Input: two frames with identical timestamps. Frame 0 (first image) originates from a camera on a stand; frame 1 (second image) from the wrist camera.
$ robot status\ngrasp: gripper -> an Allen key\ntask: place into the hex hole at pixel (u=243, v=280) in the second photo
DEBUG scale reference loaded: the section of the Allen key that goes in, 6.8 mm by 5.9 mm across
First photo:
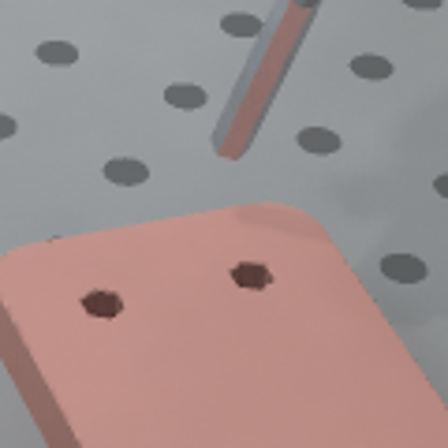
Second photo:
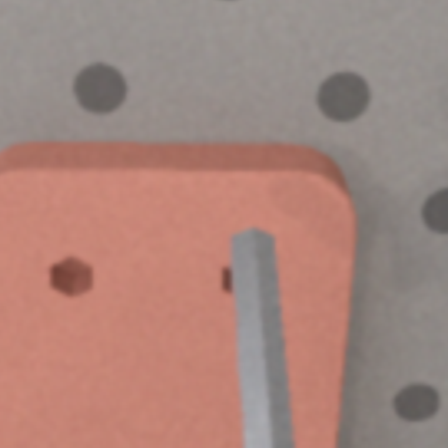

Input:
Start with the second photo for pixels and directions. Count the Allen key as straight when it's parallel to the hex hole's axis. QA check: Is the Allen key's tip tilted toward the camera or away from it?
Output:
The tip is tilted 19° toward the camera.

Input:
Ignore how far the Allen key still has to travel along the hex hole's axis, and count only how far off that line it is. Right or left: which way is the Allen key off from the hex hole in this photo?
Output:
It's off to the right.

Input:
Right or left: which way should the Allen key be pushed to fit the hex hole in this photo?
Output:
It should be pushed to the left.

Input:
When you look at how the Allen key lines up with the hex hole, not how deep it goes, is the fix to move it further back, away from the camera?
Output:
Yes

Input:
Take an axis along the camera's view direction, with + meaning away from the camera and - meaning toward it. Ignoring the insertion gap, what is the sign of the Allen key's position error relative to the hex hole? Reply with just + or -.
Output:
-

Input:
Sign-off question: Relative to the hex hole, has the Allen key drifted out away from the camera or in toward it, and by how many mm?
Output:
In toward the camera, 15 mm
